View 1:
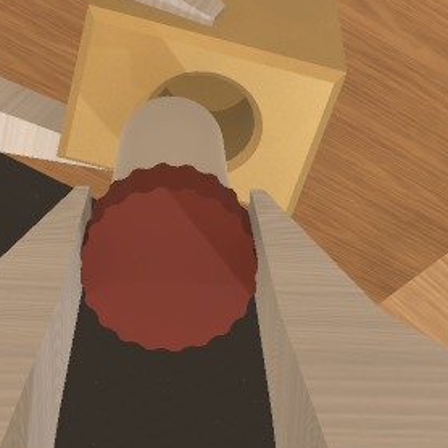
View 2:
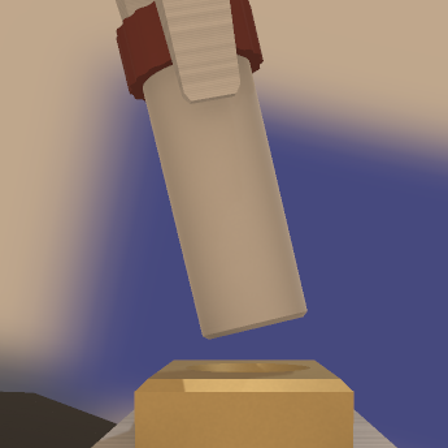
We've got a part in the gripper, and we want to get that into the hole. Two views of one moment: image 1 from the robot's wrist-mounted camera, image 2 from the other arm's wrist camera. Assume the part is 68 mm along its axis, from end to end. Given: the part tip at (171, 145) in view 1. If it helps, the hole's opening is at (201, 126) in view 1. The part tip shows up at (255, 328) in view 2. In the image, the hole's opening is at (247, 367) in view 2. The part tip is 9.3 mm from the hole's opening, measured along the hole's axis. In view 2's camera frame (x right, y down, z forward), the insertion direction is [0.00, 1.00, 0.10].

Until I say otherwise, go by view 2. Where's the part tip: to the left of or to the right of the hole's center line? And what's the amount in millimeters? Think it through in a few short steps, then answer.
Leading end at (255, 328), hole at (247, 367)
Gap along the axis ≈ 9.3 mm
Pushed straight in, it lands at (255, 369)
Its miss has a component of 8.1 px to the right
Scale that way ≈ 4.35 px/mm
Offset = 8.1 / 4.35 = 1.9 mm
=> right, 1.9 mm

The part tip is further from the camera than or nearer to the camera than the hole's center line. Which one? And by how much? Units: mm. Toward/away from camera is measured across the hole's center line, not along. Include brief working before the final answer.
View 2: leading end at (255, 328), hole at (247, 367)
View 1: leading end at (171, 145), hole at (201, 126)
Let g be the gap along the axis, d the offset away from view 2's camera, and s the offset to the right in view 2
s ≈ 1.9 mm
In view 2 it looks 8.8 mm out along the axis: 1.0 g + 0.07 d = 8.8
In view 1 it looks -6.5 mm across the axis (right is positive): 0.99 d - 0.16 s = -6.5
Solving: g = 9.2 mm, d = -6.3 mm
=> nearer, 6.3 mm

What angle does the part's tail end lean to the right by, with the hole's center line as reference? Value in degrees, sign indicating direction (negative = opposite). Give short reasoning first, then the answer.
Leading end at (255, 328)
30 mm back along its center line: (224, 196)
If it were straight, that would be at (256, 191)
The difference has a component of 31.6 px to the left
At about 4.51 px/mm, that's 31.6 / 4.51 = 7.0 mm
Its tail end leans asin(7.0 / 30) = 13° that way, so its leading end points to the right
=> -13
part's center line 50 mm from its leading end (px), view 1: (169, 228)
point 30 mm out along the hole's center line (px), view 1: (193, 194)
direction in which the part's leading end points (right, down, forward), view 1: [0.01, -0.33, 0.94]
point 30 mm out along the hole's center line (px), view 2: (247, 237)
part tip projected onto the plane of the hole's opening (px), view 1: (174, 125)
